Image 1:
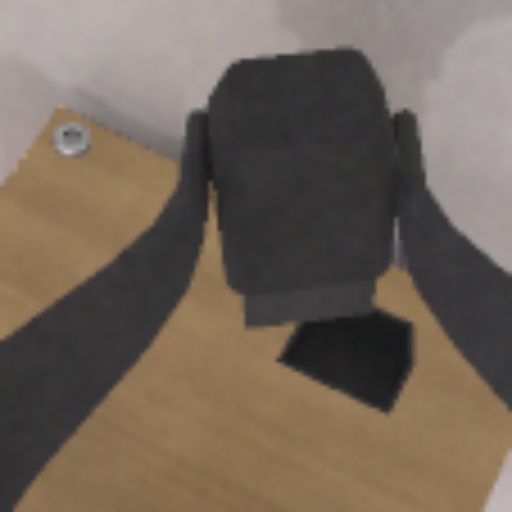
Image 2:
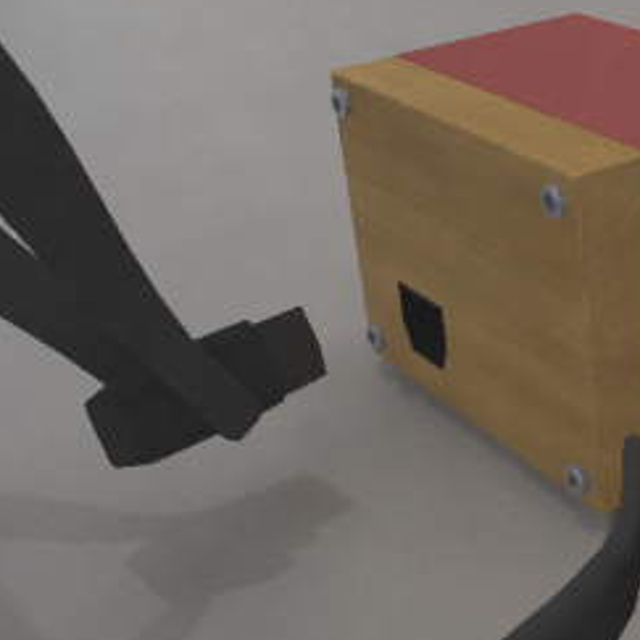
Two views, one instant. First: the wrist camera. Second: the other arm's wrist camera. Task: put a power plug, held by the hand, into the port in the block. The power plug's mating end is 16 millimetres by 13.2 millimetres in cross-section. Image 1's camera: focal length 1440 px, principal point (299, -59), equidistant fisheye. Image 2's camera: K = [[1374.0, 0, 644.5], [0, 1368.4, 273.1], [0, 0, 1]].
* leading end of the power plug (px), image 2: (300, 348)
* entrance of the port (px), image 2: (423, 327)
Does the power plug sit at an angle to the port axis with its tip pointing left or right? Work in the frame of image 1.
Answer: right
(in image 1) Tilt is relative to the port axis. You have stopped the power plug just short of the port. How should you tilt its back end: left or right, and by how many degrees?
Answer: Right, 7°
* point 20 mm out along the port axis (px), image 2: (334, 359)
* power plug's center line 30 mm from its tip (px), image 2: (150, 411)
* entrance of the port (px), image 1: (354, 346)
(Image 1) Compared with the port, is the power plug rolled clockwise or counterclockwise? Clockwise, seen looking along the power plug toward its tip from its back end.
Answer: counterclockwise
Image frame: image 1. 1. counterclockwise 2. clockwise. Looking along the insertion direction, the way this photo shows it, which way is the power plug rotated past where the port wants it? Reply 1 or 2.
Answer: 1
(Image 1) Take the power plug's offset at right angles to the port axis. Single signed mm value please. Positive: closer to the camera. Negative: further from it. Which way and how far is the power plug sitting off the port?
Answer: 7.6
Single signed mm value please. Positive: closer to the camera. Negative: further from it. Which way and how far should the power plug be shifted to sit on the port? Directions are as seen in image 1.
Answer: -7.6
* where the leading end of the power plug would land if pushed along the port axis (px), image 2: (439, 300)
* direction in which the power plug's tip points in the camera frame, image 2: [0.70, -0.33, 0.64]
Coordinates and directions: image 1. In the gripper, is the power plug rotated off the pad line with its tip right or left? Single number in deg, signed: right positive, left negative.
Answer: 0
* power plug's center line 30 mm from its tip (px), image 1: (302, 138)
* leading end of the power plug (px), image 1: (302, 278)
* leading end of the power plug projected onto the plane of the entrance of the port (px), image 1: (277, 371)
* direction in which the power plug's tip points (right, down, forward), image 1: [0.00, 0.70, 0.72]
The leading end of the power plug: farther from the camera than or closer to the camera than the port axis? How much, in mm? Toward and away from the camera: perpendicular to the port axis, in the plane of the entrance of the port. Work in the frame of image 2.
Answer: closer, 11.5 mm
